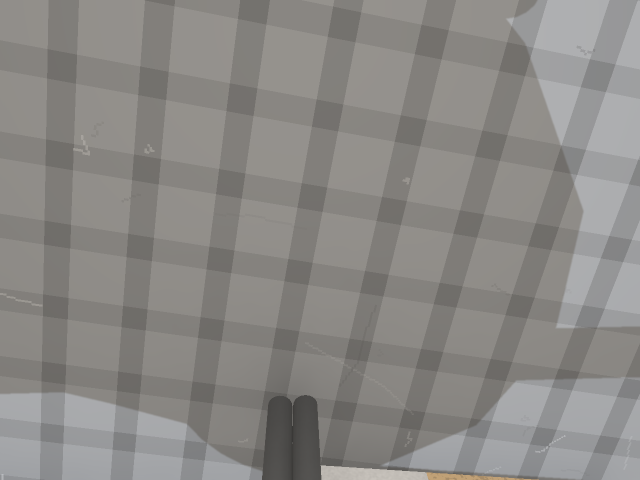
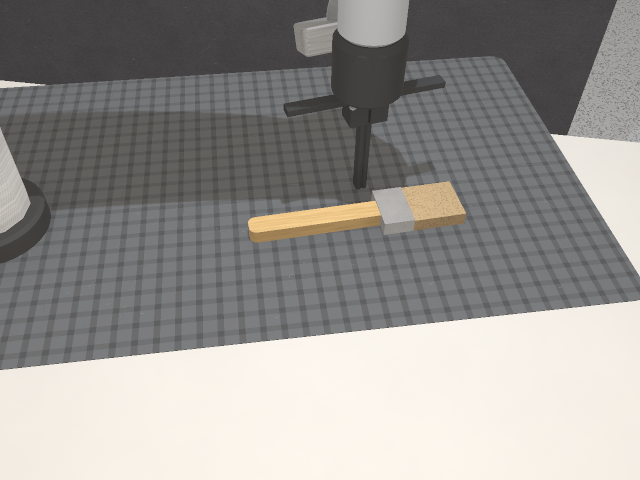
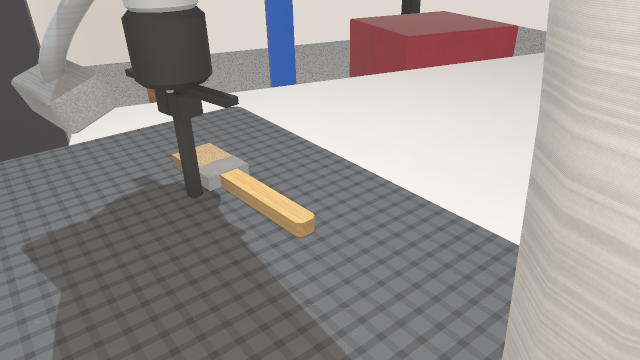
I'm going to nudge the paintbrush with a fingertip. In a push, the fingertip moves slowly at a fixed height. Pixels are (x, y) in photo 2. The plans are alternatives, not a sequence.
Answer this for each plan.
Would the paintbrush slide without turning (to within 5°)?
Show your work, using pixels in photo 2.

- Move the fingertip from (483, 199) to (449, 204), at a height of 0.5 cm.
Center of mass: (374, 213)
The line of the push goes through the center of mass.
That leaves almost no lever to turn it.
Answer: Yes.

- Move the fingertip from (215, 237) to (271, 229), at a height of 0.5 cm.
Center of mass: (374, 213)
Looking along the push, its line passes 0.1 cm right of the center of mass.
That leaves almost no lever to turn it.
Answer: Yes.

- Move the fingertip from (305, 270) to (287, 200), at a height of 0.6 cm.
Center of mass: (374, 213)
Looking along the push, its line passes 7.0 cm left of the center of mass.
Pushing on the left turns it clockwise.
Answer: No.

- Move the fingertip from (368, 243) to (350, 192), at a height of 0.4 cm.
Center of mass: (374, 213)
Looking along the push, its line passes 1.3 cm left of the center of mass.
Pushing on the left turns it clockwise.
Answer: No.

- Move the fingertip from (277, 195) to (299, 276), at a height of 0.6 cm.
Center of mass: (374, 213)
Looking along the push, its line passes 7.6 cm right of the center of mass.
Pushing on the right turns it counterclockwise.
Answer: No.

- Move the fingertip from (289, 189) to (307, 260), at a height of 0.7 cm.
Center of mass: (374, 213)
Looking along the push, its line passes 6.6 cm right of the center of mass.
Pushing on the right turns it counterclockwise.
Answer: No.

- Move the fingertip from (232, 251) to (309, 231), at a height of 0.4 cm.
Center of mass: (374, 213)
The line of the push goes through the center of mass.
That leaves almost no lever to turn it.
Answer: Yes.
